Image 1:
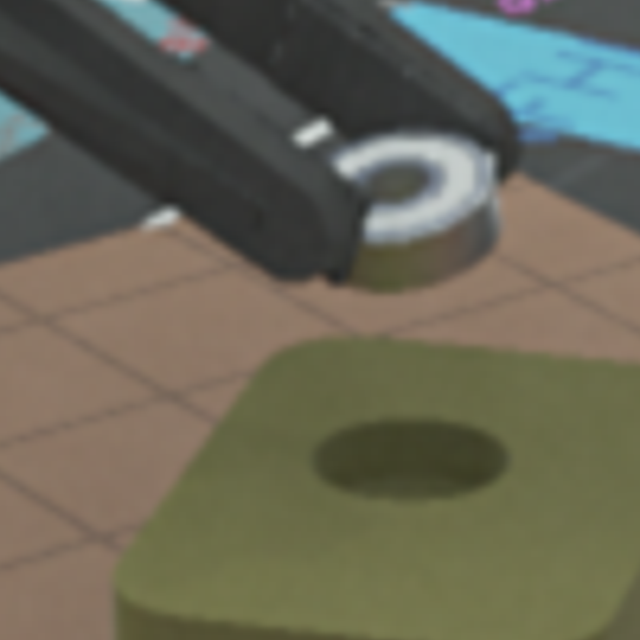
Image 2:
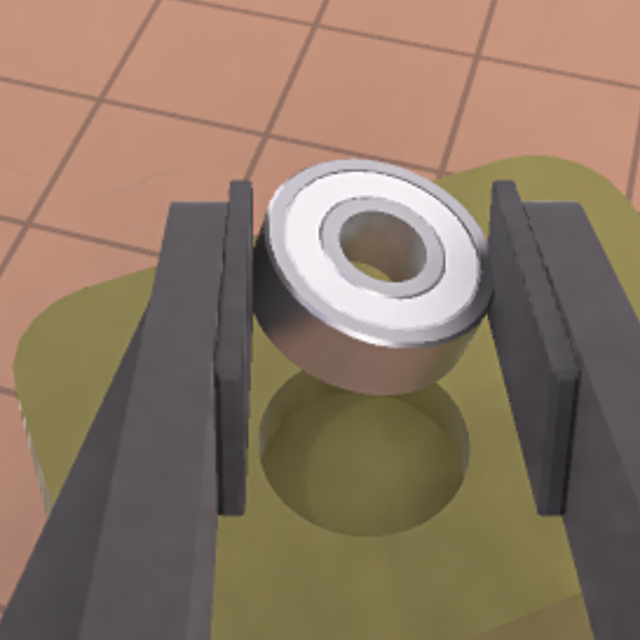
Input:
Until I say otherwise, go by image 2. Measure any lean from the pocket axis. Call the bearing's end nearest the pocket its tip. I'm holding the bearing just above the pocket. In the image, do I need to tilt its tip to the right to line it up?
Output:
Yes
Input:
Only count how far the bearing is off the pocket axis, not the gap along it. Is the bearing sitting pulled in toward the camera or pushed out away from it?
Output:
Pulled in toward the camera, 1.4 mm.
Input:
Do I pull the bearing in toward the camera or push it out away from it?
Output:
Push it out away from the camera, 1.4 mm.
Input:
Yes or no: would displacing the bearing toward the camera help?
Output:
No
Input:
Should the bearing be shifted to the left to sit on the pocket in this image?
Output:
No
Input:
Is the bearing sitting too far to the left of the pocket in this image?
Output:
Yes
